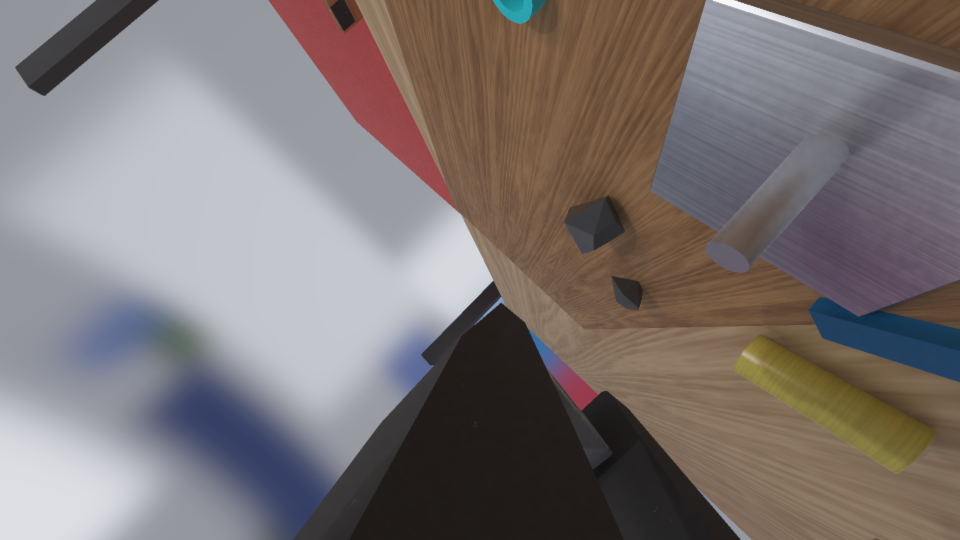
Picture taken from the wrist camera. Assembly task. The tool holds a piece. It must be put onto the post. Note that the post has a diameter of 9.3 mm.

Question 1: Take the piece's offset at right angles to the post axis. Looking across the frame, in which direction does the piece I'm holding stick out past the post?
To the left.
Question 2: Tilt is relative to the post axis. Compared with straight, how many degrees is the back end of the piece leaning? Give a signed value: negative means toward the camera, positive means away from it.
+2°
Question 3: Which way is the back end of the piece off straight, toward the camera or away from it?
Away from the camera, by 2°.
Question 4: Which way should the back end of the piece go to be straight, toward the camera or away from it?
Toward the camera, by 2°.
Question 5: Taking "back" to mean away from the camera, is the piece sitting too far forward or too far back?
too far forward
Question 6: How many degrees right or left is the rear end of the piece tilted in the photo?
8° left.
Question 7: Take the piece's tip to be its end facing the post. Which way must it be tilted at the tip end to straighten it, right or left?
left
